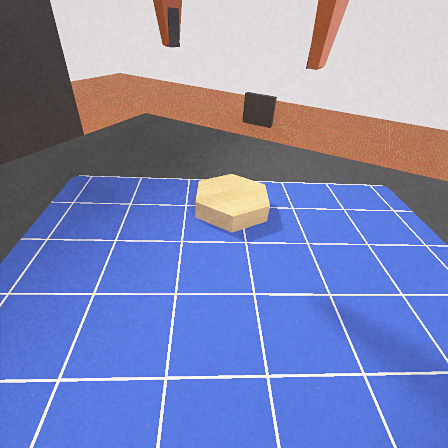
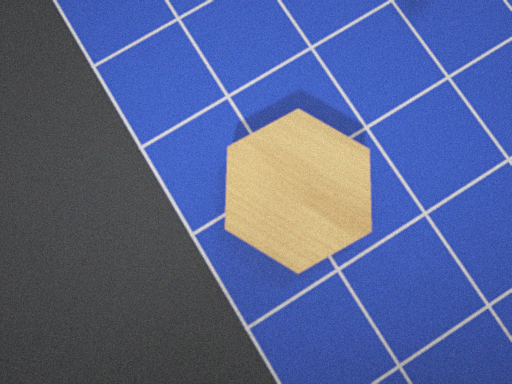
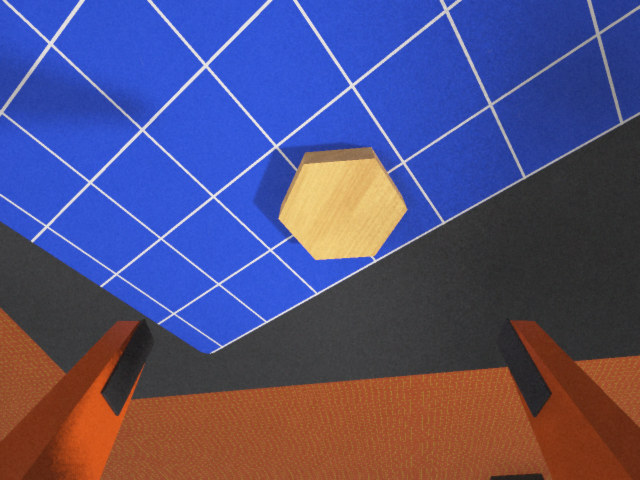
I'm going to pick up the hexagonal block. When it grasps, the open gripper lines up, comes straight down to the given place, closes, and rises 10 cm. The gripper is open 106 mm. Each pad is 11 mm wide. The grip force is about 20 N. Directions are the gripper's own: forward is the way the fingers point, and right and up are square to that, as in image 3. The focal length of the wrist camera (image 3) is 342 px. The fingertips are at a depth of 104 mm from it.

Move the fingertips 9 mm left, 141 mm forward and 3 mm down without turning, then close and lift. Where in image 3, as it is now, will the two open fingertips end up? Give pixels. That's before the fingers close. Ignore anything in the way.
[227, 160] and [391, 159]

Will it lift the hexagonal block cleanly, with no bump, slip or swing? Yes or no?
No
